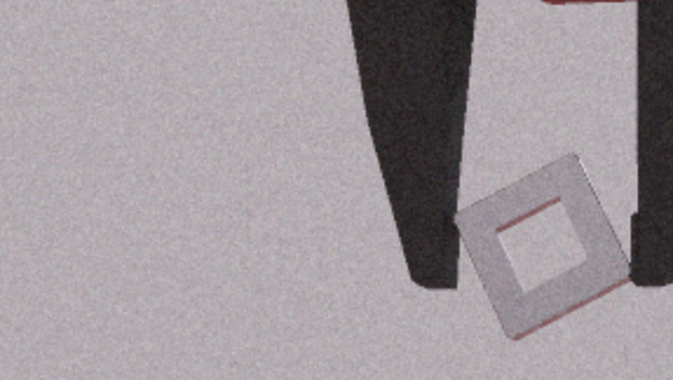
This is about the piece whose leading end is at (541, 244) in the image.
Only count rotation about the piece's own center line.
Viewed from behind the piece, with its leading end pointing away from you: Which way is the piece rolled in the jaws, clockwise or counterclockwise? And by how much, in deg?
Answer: 27° clockwise
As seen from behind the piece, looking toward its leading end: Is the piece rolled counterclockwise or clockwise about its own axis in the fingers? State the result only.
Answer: Clockwise
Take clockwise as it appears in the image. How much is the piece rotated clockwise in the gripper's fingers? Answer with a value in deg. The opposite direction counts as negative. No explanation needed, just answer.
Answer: -27
